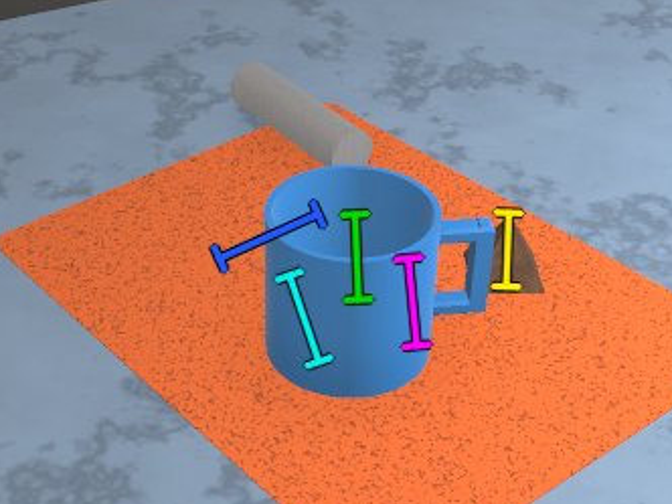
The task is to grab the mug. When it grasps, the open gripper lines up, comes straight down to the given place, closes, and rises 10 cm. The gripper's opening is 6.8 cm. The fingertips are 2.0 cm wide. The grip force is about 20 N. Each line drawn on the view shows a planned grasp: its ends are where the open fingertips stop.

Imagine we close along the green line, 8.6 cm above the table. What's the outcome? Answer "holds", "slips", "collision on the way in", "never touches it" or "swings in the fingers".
never touches it
